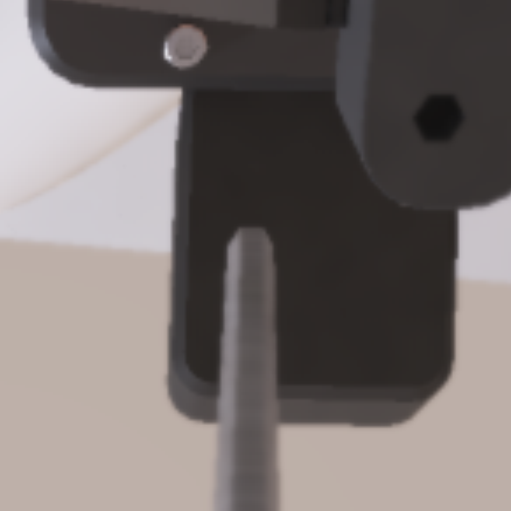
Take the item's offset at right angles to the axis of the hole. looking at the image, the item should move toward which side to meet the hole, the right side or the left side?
the right side

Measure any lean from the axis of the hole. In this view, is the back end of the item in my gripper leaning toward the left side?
Yes

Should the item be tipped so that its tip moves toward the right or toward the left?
Its tip should move toward the left.

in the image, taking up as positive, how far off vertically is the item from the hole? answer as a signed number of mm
-9.2 mm

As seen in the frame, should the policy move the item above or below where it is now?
Above

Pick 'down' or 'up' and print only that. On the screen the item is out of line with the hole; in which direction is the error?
down
